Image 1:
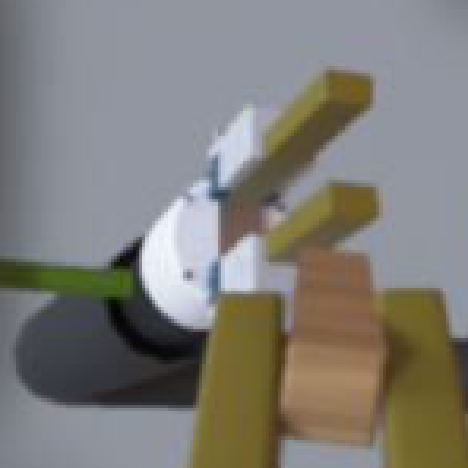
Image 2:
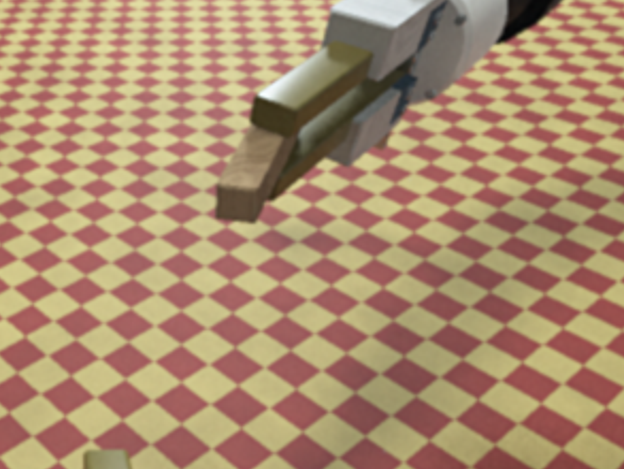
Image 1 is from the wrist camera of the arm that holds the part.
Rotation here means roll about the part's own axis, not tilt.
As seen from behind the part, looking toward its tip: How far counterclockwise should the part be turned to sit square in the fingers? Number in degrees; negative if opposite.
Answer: 8
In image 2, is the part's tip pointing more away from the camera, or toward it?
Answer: Toward
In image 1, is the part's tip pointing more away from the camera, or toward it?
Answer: Away
